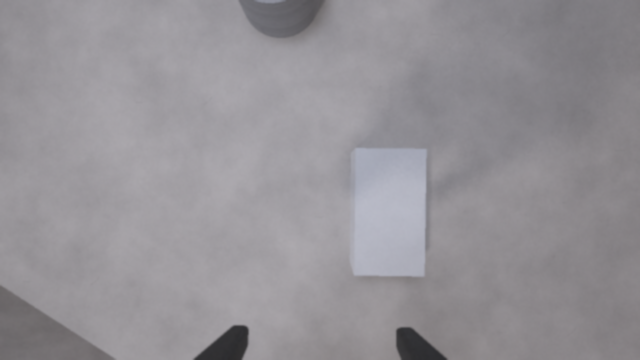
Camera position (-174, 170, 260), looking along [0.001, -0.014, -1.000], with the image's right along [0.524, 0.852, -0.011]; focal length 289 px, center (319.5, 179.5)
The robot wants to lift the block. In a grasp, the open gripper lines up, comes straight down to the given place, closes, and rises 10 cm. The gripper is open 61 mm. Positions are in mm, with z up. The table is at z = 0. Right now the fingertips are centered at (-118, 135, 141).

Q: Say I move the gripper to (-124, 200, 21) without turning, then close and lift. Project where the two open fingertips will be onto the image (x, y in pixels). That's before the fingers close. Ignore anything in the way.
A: (348, 209) and (422, 210)

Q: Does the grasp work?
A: Yes

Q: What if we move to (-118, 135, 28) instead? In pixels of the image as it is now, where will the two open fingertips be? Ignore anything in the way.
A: (284, 259) and (360, 260)

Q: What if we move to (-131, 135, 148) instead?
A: (225, 316) and (382, 318)

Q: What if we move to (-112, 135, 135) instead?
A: (259, 339) and (399, 341)
